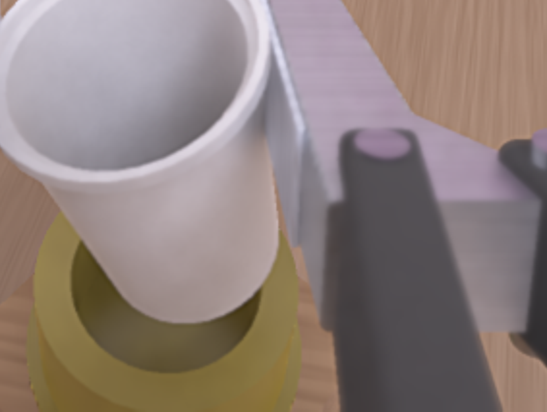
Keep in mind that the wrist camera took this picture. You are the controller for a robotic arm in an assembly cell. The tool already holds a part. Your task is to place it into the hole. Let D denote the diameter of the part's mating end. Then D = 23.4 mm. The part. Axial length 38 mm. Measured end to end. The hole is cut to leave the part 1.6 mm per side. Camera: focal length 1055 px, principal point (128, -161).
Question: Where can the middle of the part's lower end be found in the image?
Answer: (191, 236)

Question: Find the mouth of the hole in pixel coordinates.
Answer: (165, 276)

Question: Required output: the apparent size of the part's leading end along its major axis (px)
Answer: 177 px

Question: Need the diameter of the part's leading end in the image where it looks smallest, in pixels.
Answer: 157 px

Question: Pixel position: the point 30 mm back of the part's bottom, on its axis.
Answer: (137, 96)

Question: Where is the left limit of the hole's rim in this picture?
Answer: (71, 269)

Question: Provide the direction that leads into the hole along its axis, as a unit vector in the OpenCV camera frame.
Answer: [0.00, 0.79, 0.61]

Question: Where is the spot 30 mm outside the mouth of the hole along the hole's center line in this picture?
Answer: (171, 142)

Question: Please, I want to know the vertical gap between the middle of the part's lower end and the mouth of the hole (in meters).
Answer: 0.010 m

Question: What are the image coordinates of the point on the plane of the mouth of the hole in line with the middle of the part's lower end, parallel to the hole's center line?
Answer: (188, 277)

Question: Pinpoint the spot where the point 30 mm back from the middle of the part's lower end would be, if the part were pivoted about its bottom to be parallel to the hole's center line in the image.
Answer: (200, 89)

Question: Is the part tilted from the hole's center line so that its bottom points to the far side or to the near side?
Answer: far side

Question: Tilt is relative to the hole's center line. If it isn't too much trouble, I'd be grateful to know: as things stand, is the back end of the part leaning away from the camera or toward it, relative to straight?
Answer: Toward

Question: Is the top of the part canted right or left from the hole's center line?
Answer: left

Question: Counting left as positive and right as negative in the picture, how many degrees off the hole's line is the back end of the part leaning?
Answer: 14°
